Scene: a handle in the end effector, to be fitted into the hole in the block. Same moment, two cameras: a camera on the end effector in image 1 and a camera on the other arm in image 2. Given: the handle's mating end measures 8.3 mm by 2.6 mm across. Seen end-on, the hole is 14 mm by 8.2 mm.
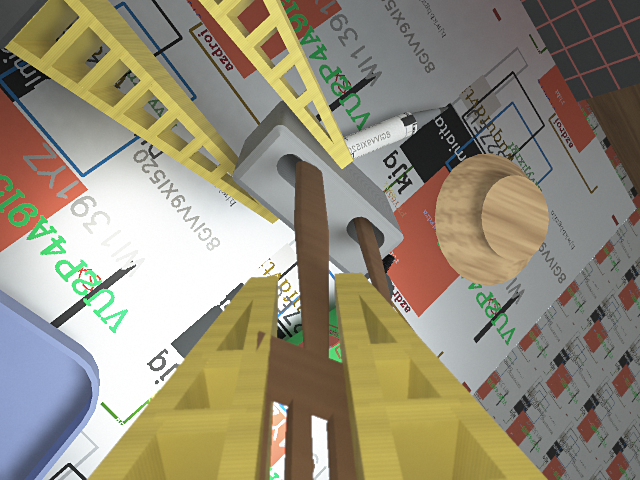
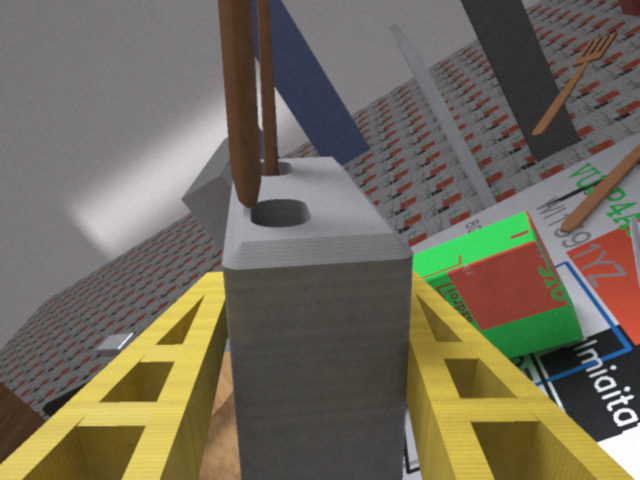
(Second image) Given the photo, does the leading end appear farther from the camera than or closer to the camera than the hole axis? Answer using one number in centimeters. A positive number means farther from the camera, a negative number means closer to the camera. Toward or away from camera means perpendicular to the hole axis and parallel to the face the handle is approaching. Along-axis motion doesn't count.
0.06
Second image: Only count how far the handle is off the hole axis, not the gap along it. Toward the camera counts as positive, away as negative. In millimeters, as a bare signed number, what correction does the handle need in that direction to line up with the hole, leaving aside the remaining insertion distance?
0.6
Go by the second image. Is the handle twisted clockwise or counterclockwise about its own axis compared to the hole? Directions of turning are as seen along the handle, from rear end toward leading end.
counterclockwise
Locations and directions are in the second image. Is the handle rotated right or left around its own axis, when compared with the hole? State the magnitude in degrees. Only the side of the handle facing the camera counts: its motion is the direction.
right, 16.9°
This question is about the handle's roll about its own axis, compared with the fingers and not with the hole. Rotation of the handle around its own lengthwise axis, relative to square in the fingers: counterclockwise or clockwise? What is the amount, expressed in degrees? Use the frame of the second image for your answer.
clockwise, 28.4°
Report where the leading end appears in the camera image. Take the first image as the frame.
(309, 165)
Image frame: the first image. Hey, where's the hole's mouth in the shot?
(297, 173)
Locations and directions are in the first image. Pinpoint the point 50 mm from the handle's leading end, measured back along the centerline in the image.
(311, 236)
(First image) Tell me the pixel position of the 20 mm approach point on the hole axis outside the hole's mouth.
(297, 196)
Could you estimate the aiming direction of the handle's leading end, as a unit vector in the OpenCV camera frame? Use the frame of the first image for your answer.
[-0.03, -0.43, 0.90]
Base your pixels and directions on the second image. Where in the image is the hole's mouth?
(279, 211)
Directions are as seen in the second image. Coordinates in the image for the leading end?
(247, 203)
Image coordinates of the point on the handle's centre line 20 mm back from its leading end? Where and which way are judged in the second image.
(237, 51)
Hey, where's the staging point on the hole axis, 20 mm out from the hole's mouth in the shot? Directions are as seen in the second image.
(272, 61)
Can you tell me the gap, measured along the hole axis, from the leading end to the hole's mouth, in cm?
0.13 cm
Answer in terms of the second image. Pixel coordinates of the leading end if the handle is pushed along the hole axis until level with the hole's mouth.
(248, 212)
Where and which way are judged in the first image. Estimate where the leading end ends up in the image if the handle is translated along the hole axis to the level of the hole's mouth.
(308, 164)
